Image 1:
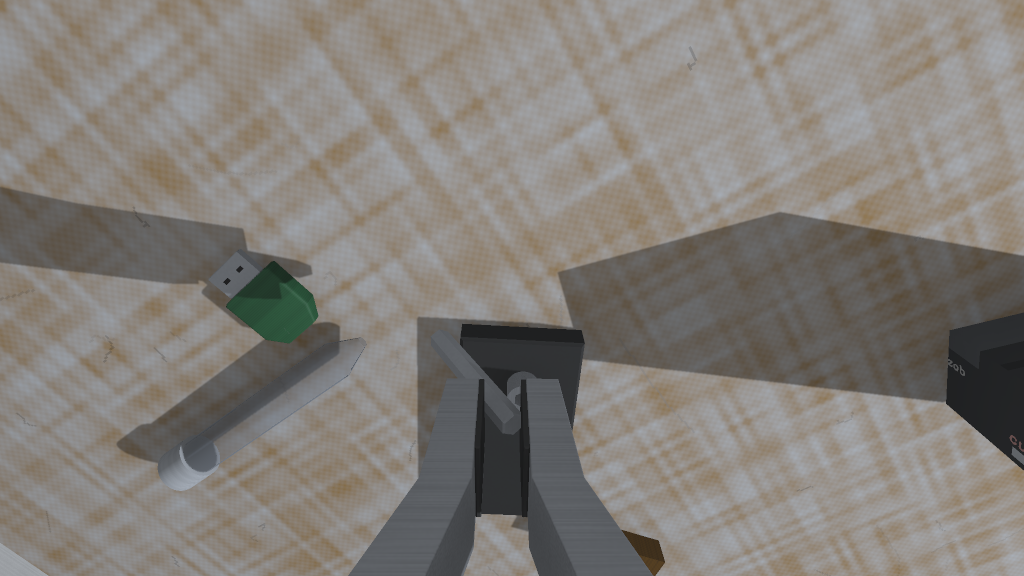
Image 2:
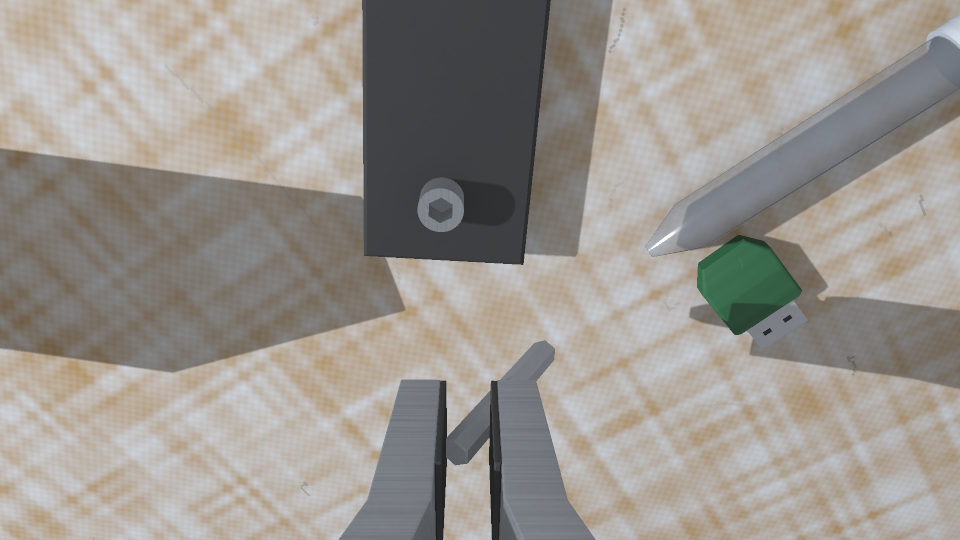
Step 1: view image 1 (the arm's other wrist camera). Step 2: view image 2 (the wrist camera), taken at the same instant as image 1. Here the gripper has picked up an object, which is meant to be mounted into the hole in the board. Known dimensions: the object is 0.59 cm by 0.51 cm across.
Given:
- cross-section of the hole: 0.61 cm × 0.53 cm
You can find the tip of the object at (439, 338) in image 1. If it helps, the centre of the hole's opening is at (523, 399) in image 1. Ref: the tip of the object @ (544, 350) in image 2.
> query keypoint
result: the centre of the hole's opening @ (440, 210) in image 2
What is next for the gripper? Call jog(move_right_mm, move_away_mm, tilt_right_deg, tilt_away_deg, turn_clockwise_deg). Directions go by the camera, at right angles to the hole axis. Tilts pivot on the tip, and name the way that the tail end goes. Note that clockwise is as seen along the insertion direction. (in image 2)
jog(-21.5, -31.0, 29, 3, 3)
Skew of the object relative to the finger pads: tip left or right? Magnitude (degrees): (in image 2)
right, 29°
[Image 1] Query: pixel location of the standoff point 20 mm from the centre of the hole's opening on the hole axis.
(525, 443)
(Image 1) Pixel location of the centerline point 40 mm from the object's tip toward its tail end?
(511, 422)
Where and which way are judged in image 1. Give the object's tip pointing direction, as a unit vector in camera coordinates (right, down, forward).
[-0.49, -0.39, 0.78]
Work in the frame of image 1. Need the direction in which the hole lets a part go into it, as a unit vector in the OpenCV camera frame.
[-0.01, -0.43, 0.90]
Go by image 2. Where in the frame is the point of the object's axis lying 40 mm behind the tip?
(456, 450)
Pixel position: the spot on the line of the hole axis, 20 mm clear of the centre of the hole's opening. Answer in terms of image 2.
(436, 245)
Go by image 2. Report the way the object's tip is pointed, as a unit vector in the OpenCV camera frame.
[0.47, -0.36, 0.81]
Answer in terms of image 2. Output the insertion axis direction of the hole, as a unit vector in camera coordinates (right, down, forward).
[-0.01, -0.42, 0.91]
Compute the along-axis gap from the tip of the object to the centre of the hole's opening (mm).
12 mm
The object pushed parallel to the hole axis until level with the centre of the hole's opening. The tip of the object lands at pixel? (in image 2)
(540, 324)
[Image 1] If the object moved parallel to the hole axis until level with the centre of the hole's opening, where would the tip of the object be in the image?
(443, 317)
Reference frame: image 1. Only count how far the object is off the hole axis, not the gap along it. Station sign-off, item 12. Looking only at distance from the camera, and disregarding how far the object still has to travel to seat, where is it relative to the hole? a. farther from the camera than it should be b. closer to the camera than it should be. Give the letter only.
b
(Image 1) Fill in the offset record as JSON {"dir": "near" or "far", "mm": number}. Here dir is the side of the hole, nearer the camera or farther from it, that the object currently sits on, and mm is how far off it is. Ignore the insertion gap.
{"dir": "near", "mm": 28}
